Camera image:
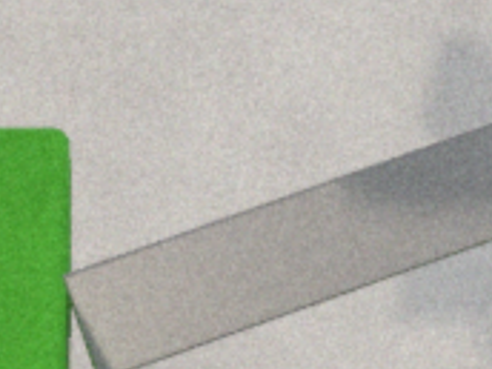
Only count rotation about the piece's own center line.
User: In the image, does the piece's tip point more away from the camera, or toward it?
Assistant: Away

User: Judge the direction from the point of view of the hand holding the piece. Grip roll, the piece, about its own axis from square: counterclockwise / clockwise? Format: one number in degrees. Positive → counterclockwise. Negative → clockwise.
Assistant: 19
